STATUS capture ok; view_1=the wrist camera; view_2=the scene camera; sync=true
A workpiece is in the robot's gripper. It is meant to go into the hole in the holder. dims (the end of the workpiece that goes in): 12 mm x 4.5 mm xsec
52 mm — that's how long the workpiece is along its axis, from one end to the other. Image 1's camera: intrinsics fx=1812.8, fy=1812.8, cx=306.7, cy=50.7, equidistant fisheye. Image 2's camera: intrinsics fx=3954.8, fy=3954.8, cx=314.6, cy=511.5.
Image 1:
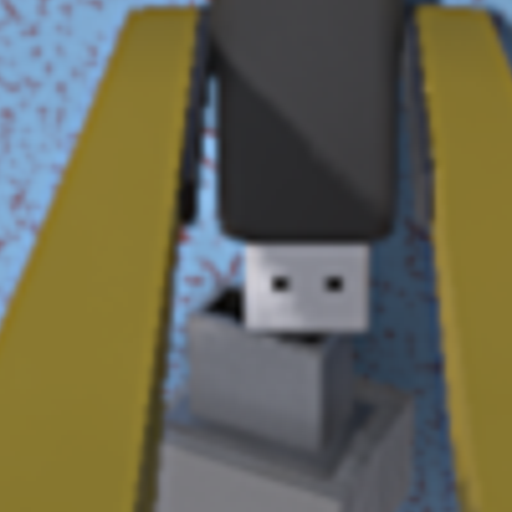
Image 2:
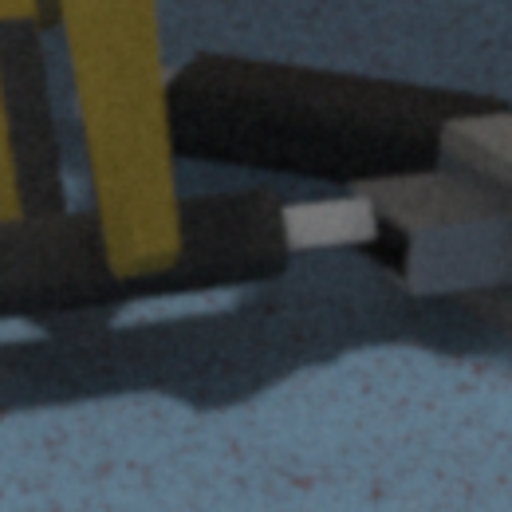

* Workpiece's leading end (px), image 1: (307, 317)
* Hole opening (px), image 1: (269, 314)
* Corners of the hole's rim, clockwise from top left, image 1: (226, 285), (336, 317), (314, 345), (202, 311)
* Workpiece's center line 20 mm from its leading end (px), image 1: (307, 148)
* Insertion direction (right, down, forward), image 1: [0.00, 0.88, 0.48]
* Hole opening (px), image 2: (379, 239)
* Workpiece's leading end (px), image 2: (348, 224)
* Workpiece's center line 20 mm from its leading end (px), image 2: (186, 246)
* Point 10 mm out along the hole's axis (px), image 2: (298, 250)
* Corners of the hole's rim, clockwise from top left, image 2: (351, 198), (410, 236), (406, 281), (348, 242)
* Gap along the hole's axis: 1.3 mm
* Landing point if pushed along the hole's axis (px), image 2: (359, 223)
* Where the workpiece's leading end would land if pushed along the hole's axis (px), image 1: (307, 328)
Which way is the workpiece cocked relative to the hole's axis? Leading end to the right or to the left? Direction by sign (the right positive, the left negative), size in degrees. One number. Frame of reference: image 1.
0
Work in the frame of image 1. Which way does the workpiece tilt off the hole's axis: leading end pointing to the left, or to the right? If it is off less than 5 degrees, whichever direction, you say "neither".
neither
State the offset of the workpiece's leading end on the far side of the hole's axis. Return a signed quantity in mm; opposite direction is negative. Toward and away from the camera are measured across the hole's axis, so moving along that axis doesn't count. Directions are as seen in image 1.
-2.3
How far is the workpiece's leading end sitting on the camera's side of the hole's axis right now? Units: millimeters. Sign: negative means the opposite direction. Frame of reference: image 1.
2.3
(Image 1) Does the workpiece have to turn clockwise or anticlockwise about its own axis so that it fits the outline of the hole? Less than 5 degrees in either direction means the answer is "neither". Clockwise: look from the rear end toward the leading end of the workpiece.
Clockwise
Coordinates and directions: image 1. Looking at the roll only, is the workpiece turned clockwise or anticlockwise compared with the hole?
Anticlockwise
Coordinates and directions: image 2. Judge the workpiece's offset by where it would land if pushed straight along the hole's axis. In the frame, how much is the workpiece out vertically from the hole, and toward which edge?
2.1 mm, toward the top edge
